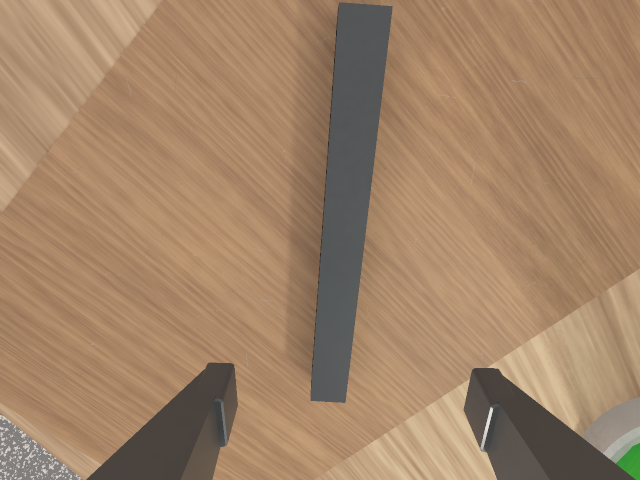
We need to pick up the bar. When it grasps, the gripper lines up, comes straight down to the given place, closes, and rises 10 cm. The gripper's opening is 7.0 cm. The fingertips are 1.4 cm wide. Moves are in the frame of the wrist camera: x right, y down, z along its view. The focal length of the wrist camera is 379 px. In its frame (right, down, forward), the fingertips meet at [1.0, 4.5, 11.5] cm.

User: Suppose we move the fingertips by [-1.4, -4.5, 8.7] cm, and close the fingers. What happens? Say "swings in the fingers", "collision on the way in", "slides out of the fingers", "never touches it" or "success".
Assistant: success

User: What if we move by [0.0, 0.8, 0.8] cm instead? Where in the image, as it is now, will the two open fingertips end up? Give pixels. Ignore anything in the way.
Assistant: [242, 400] and [457, 405]

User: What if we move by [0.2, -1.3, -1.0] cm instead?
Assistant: [235, 351] and [489, 356]
